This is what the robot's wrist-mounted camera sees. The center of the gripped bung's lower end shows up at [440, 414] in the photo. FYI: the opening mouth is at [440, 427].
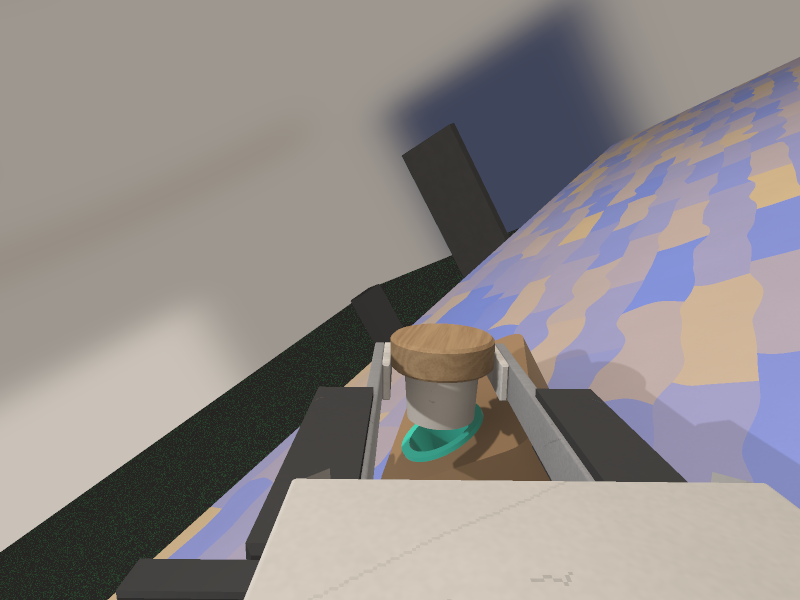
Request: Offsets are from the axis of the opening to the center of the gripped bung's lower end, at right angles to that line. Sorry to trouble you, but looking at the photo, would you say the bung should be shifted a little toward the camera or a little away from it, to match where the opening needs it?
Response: away
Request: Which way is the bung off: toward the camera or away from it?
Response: Toward the camera, 2.7 mm.
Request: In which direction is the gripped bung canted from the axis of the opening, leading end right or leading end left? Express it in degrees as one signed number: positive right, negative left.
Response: -28
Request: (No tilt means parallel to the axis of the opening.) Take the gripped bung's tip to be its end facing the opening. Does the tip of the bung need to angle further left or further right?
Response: Further right
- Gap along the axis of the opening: 5.3 mm
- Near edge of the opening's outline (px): [448, 443]
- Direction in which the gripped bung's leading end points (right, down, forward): [-0.01, 0.98, 0.19]
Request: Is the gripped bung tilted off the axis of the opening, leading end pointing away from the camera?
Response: Yes
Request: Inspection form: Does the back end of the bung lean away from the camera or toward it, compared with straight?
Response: The back end leans 4° toward the camera.
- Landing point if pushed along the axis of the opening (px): [447, 428]
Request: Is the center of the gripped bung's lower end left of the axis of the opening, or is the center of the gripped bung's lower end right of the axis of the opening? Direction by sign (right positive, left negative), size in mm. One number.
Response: 2.0
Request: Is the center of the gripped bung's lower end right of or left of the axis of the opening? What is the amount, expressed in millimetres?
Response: Right, 2.0 mm
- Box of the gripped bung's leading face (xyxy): [407, 401, 473, 430]
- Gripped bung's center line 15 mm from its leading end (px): [441, 370]
